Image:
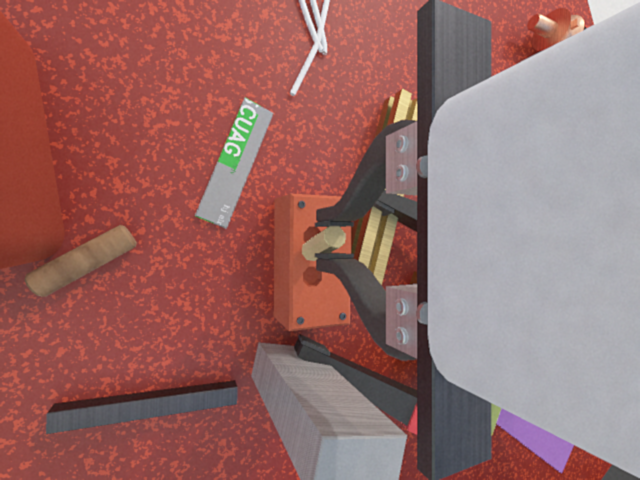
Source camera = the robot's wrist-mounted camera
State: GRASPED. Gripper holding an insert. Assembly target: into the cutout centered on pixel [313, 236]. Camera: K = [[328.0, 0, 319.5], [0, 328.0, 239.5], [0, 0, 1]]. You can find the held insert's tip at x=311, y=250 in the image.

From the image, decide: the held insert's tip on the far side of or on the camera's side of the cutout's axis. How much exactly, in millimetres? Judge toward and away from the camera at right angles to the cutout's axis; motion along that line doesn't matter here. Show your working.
Tip at x=311, y=250, cutout at x=313, y=236
Gap along the axis ≈ 4.2 mm
Pushed straight in, it lands at x=308, y=250
Its miss has a component of 3.3 px towards the camera
Scale that way ≈ 1.78 px/mm
Offset = 3.3 / 1.78 = 1.9 mm
=> 1.9 mm to the camera's side
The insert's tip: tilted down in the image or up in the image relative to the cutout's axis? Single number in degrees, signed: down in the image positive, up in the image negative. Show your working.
Tip at x=311, y=250
20 mm back along its center line: x=326, y=241
If it were straight, that would be at x=327, y=253
The difference has a component of 12.0 px up in the image
At about 2.19 px/mm, that's 12.0 / 2.19 = 5.5 mm
Its rear end leans asin(5.5 / 20) = 16° that way, so its tip points down in the image
=> +16
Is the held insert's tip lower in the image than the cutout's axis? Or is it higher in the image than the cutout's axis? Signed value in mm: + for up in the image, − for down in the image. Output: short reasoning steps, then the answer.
Tip at x=311, y=250, cutout at x=313, y=236
Gap along the axis ≈ 4.2 mm
Pushed straight in, it lands at x=308, y=250
Its miss has a component of 14.3 px down in the image
Scale that way ≈ 1.91 px/mm
Offset = 14.3 / 1.91 = 7.5 mm
=> -7.5
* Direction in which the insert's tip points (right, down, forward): [-0.38, 0.25, 0.89]
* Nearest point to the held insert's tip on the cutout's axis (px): x=316, y=236
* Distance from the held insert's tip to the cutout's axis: 7.7 mm
